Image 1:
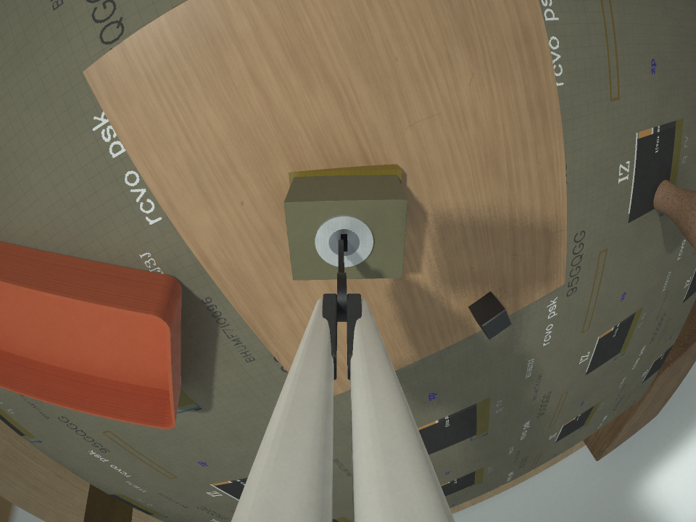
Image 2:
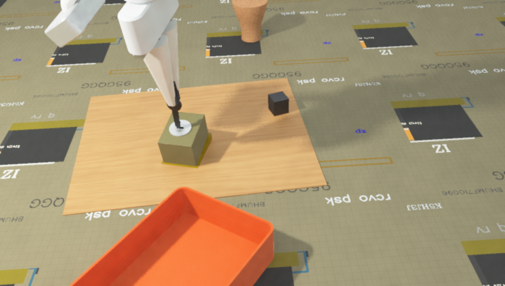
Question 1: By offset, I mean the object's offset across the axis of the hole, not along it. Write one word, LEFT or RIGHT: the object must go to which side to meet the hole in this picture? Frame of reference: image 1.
RIGHT
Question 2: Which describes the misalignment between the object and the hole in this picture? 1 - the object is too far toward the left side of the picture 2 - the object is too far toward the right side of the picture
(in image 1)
1
